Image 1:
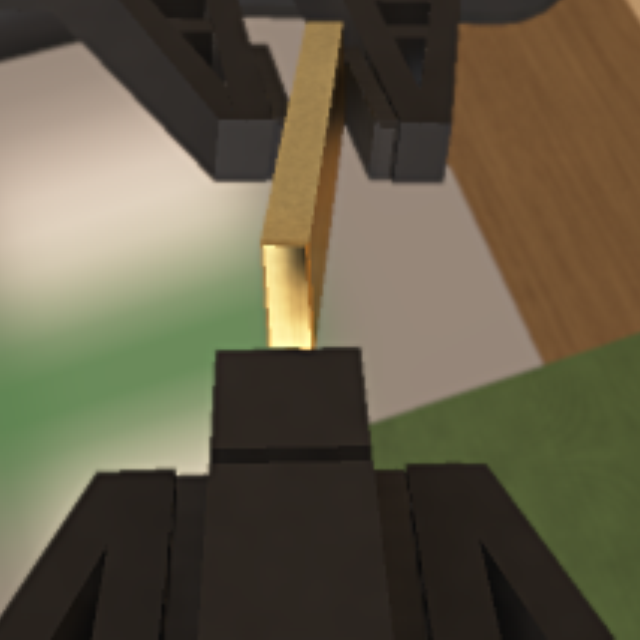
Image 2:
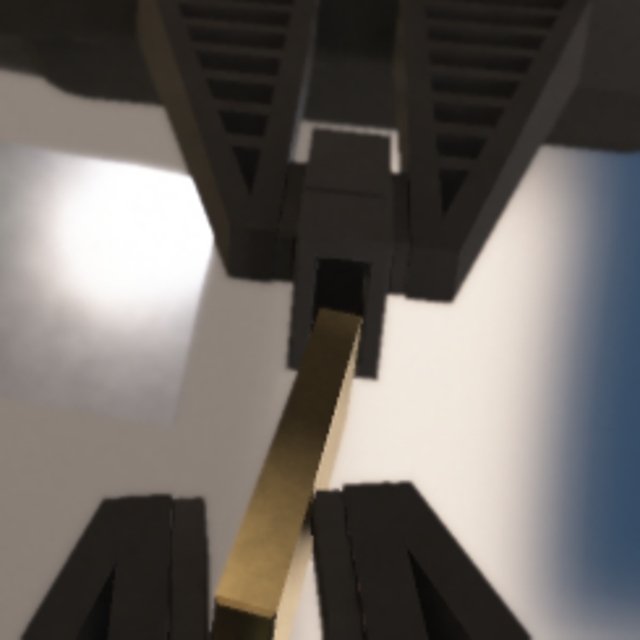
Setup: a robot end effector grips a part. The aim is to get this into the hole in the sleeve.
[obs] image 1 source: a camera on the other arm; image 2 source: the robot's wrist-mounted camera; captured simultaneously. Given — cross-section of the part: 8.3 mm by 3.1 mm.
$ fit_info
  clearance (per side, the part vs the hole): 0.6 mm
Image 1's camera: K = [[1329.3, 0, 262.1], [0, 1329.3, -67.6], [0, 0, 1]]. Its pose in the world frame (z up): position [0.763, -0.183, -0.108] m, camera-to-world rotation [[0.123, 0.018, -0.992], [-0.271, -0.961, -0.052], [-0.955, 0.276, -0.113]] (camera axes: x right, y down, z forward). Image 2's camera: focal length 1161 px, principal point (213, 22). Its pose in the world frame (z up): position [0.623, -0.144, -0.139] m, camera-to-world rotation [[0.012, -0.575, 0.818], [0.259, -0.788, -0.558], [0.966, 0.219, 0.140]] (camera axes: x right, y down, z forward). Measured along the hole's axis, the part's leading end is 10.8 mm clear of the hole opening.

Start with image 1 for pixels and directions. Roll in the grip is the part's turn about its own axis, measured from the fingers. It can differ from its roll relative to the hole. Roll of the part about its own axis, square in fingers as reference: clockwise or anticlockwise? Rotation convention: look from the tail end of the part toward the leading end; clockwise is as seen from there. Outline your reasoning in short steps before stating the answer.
Across its leading end, its midline runs from (263, 296) to (312, 298)
Square in the fingers, that would run from (264, 293) to (311, 301)
So it's rolled about 9° clockwise
Answer: Clockwise
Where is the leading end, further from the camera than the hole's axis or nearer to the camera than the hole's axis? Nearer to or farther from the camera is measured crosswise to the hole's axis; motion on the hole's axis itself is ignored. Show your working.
Image 1: leading end at (287, 297), hole at (290, 443)
Image 2: leading end at (334, 361), hole at (337, 311)
Let g be the gap along the axis, d the offset away from image 1's camera, and s the offset to the right in image 1
s ≈ 0.1 mm
In image 1 it looks 8.7 mm out along the axis: 0.63 g - 0.77 d = 8.7
In image 2 it looks 3.6 mm out along the axis: 0.53 g + 0.85 d - 0.03 s = 3.6
Solving: g = 10.8 mm, d = -2.5 mm
Answer: Nearer
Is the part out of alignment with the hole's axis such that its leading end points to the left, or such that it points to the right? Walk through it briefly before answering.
Leading end at (287, 297)
30 mm back along its center line: (325, 71)
If it were straight, that would be at (282, 95)
The difference has a component of 43.4 px to the right
At about 11.81 px/mm, that's 43.4 / 11.81 = 3.7 mm
Its tail end leans asin(3.7 / 30) = 7° that way, so its leading end points to the left
Answer: Left
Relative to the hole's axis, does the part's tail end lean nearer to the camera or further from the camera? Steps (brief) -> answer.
Leading end at (287, 297)
30 mm back along its center line: (325, 71)
If it were straight, that would be at (282, 95)
The difference has a component of 24.6 px nearer to the camera
At about 10.8 px/mm, that's 24.6 / 10.8 = 2.3 mm
Its tail end leans asin(2.3 / 30) = 4° that way, so its leading end points further from the camera
Answer: Nearer
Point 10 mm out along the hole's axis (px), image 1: (287, 337)
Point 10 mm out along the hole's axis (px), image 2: (333, 382)
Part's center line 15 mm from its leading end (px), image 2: (297, 480)
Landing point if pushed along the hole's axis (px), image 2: (339, 285)
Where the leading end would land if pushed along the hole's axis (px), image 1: (290, 408)
